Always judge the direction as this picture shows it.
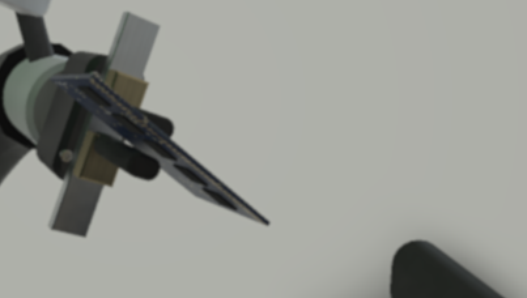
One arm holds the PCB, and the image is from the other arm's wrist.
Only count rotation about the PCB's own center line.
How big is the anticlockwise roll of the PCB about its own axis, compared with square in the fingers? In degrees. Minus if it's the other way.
-20

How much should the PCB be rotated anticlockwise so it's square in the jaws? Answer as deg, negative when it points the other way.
+20
